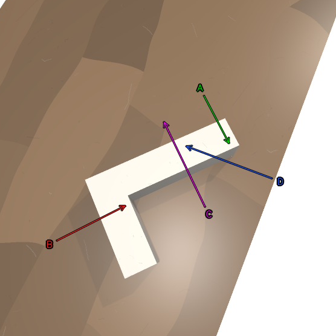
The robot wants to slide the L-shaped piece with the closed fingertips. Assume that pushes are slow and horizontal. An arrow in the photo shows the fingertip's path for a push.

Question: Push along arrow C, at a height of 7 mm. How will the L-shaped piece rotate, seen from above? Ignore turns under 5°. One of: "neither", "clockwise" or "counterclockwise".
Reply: counterclockwise
